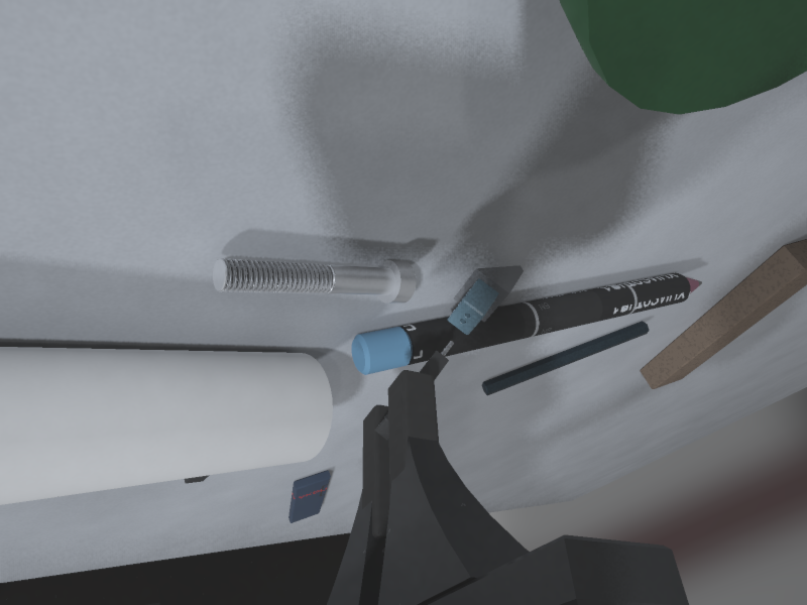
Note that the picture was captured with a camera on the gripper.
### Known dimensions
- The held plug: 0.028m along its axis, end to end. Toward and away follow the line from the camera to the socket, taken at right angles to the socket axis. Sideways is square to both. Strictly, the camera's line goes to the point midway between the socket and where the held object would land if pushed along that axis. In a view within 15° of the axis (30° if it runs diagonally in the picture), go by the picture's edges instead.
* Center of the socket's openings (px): (464, 318)
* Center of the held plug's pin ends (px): (449, 345)
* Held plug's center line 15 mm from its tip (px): (418, 387)
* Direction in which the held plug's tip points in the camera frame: [0.51, -0.55, 0.67]

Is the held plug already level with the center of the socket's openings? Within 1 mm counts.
No
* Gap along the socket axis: 0.011 m
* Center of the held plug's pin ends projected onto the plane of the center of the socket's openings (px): (467, 320)
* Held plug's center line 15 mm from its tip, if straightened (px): (420, 387)

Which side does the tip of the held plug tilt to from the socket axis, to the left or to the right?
Right

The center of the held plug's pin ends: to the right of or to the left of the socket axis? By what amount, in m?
0.001 m right

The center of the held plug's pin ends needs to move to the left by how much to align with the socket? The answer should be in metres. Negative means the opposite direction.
0.001
